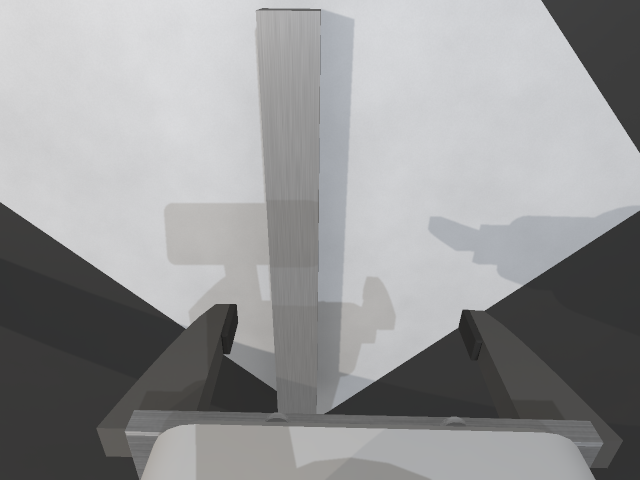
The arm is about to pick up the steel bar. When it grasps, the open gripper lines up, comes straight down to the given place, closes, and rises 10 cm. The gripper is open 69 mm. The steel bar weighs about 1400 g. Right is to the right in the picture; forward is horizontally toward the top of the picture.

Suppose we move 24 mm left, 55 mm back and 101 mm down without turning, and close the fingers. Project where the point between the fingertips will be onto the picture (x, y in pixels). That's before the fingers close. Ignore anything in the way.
(295, 276)

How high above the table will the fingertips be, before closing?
32 mm

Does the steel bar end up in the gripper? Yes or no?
No
